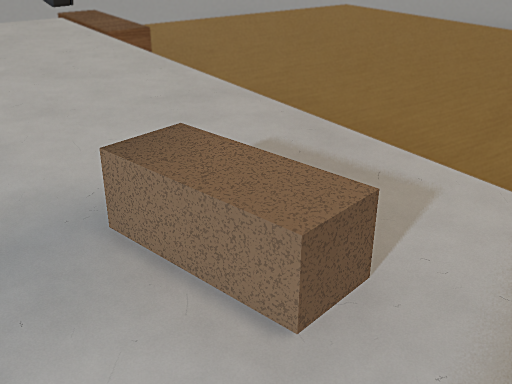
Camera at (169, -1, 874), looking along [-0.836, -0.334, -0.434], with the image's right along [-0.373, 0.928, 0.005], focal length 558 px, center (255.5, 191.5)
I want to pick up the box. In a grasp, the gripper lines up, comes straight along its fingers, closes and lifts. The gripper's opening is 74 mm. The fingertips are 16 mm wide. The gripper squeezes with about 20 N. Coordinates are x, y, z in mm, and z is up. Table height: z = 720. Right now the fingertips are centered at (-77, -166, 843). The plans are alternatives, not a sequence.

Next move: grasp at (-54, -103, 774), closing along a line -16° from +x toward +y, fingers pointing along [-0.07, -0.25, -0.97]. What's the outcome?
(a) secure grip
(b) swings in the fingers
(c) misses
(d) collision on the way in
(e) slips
c

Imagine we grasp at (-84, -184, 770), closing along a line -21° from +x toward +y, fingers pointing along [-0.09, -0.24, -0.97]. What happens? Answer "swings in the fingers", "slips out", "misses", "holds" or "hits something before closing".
misses

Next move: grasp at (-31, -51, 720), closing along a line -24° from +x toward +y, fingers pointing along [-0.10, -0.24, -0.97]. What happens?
A finger hits the table on the way in.

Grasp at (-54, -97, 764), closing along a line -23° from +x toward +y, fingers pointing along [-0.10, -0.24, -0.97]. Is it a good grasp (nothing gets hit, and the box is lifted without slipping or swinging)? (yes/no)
yes

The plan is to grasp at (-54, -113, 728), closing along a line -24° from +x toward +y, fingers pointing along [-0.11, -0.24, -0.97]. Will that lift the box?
Yes

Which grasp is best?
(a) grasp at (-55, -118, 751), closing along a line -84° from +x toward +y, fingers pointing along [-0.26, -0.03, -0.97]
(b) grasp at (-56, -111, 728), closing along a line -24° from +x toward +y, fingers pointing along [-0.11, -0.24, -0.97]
(b)

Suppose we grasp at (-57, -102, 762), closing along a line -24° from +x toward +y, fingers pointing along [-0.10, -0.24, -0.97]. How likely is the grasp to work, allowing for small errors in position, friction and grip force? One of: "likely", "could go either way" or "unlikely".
likely

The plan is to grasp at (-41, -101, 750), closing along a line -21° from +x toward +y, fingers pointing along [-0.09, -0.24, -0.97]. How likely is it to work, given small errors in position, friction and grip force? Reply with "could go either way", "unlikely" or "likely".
unlikely
